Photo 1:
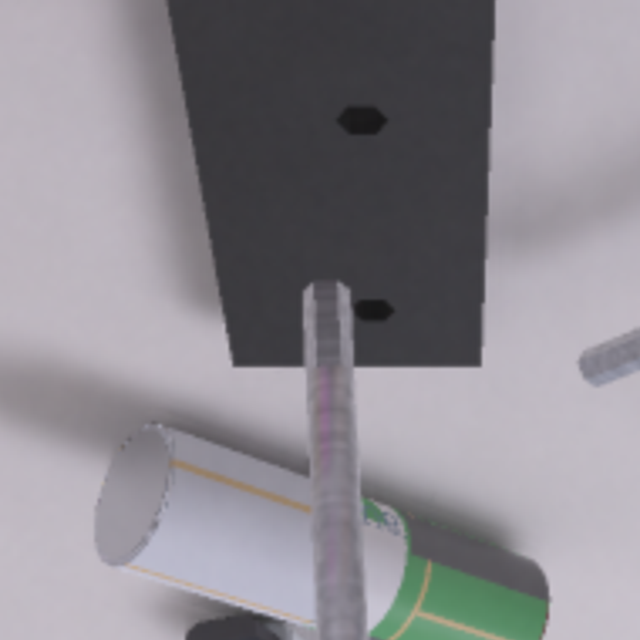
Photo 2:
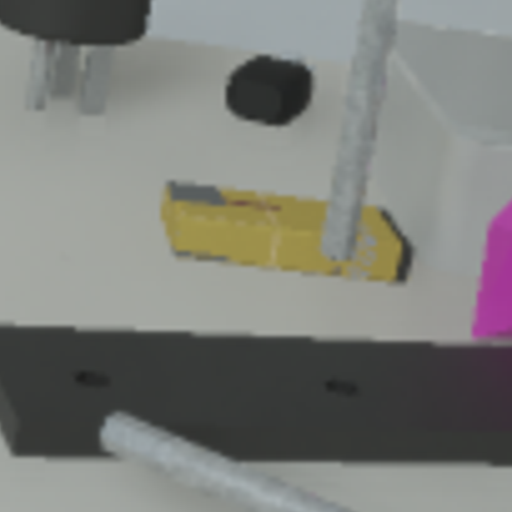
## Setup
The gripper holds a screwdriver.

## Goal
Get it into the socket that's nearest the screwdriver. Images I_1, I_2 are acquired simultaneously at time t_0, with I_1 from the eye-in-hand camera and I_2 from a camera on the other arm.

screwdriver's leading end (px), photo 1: [326, 289]
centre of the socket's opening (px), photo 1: [362, 120]
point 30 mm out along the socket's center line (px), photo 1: [356, 364]
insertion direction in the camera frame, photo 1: [0.00, -0.86, 0.51]
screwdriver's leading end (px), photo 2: [336, 255]
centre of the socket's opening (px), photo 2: [342, 387]
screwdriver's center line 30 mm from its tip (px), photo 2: [373, 54]
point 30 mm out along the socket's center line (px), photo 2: [384, 191]
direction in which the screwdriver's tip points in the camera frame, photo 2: [-0.13, 0.91, 0.40]
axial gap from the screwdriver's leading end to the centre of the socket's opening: 18.9 mm
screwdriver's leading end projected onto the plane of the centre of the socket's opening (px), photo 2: [310, 376]
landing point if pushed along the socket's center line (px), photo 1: [331, 141]
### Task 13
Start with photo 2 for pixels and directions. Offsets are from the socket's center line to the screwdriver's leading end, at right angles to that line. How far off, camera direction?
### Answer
1.5 mm too far from the camera.
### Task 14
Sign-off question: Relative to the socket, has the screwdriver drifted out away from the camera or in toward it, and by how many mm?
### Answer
Out away from the camera, 1.5 mm
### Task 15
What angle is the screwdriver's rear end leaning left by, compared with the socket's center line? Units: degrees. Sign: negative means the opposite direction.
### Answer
+1
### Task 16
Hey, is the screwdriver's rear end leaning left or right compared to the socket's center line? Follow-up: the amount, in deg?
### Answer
left, 1°
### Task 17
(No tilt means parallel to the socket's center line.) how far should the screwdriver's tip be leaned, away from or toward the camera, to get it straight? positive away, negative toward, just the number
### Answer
-5°
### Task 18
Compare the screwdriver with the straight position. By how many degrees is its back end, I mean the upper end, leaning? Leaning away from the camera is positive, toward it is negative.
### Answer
-5°
